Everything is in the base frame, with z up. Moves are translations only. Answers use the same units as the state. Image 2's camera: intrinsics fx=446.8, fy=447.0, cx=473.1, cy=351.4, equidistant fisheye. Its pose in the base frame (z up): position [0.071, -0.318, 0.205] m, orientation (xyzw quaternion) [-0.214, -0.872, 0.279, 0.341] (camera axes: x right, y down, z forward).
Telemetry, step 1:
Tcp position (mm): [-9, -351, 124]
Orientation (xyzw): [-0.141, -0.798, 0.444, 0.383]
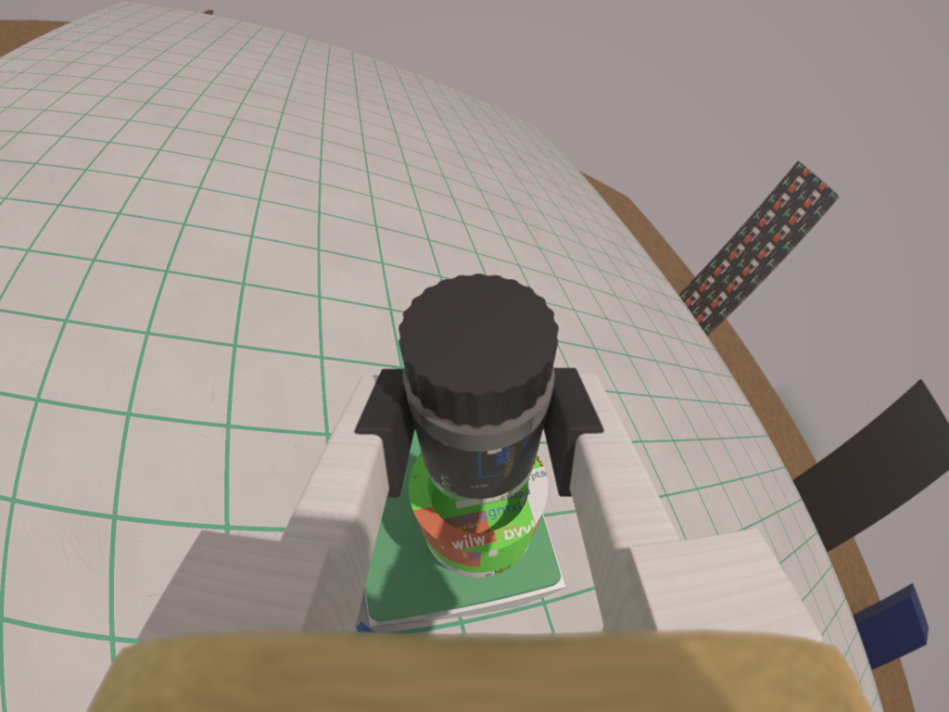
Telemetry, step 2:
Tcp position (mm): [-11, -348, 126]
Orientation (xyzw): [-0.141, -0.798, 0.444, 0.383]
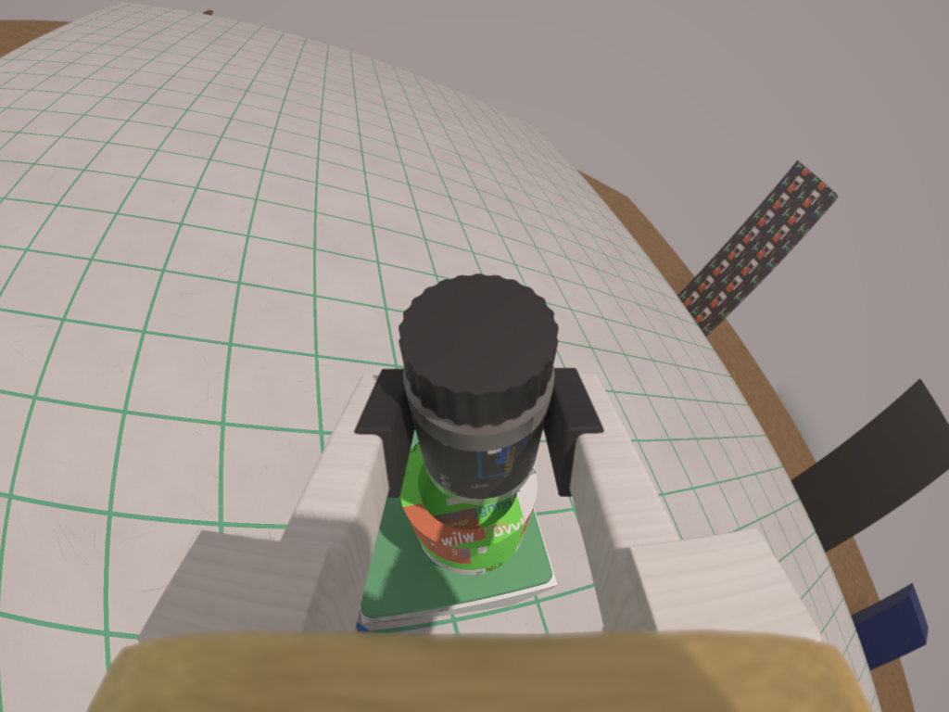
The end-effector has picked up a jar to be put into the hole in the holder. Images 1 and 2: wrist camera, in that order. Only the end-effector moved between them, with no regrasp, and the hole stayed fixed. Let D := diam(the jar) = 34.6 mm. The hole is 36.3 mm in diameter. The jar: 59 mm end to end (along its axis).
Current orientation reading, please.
[-0.141, -0.798, 0.444, 0.383]
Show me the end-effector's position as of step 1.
[-9, -351, 124]
